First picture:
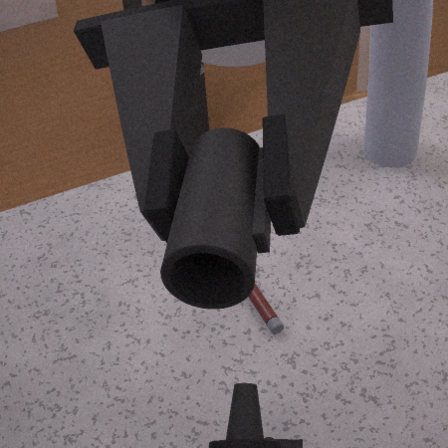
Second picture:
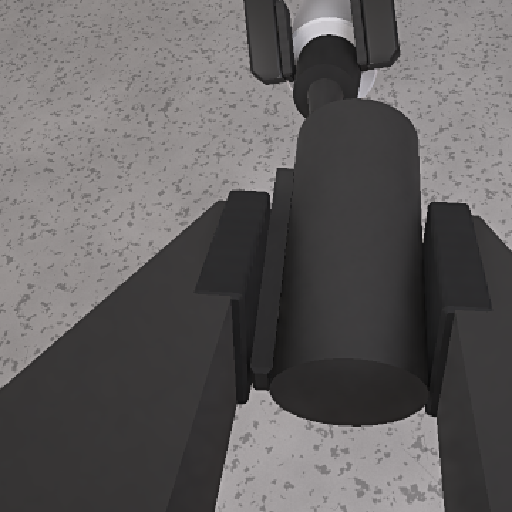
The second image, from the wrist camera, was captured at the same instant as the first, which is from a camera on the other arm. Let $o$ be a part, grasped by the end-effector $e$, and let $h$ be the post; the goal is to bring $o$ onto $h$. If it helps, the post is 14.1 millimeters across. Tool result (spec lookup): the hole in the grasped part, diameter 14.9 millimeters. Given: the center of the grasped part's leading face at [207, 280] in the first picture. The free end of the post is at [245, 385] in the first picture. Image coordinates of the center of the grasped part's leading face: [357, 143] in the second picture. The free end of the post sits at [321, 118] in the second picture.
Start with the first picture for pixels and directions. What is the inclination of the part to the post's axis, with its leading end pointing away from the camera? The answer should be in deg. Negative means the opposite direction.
-19

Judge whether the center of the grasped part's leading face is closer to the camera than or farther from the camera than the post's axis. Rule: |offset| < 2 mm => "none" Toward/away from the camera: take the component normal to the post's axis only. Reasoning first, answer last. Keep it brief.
The first picture: leading end at [207, 280], post at [245, 385]
The second picture: leading end at [357, 143], post at [321, 118]
Let g be the gap along the axis, d the offset away from the first picture's camera, and s the offset to the right in the first picture
s ≈ -7.8 mm
In the first picture it looks 20.3 mm out along the axis: 0.98 g - 0.21 d - 0.01 s = 20.3
In the second picture it looks 2.7 mm out along the axis: 0.41 g + 0.85 d + 0.33 s = 2.7
Solving: g = 19.9 mm, d = -3.4 mm
Final answer: closer

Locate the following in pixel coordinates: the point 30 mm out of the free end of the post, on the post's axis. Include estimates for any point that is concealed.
[246, 243]

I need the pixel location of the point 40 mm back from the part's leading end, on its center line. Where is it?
[226, 161]

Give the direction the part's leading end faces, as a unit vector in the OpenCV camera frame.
[-0.07, 0.56, -0.83]

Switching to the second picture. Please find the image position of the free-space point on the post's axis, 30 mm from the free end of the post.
[308, 202]

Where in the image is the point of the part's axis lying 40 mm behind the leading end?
[349, 386]

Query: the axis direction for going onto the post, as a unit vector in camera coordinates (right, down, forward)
[0.04, -0.54, 0.84]

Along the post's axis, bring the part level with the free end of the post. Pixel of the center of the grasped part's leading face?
[360, 94]

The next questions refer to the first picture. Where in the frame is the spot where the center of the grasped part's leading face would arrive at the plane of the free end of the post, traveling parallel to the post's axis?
[202, 380]

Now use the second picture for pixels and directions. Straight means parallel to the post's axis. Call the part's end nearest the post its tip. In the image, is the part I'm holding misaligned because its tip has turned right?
No
